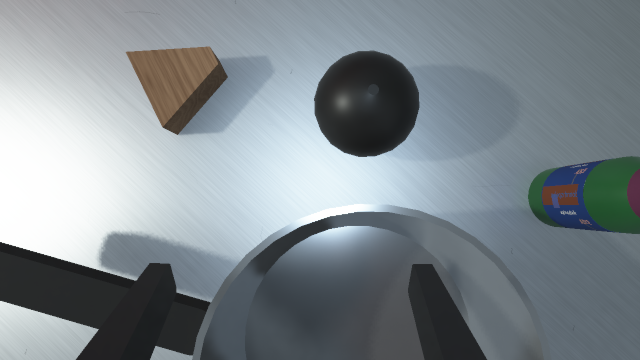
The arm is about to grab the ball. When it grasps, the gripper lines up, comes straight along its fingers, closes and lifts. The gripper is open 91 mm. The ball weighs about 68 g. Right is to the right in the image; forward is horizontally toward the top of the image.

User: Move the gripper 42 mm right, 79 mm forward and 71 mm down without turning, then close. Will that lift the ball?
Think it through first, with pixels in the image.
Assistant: Open fingertips: [295, 117] and [450, 117]
Their height above the table: 28 mm
Way in: clear.
The fingers overlap it by 28 mm from their tips.
Width at the pads: 59 mm
Once gripped, the pads press on it head-on.
Weight: about 68 g
Center of mass: [365, 105]
The pads can hold that.
Answer: Yes
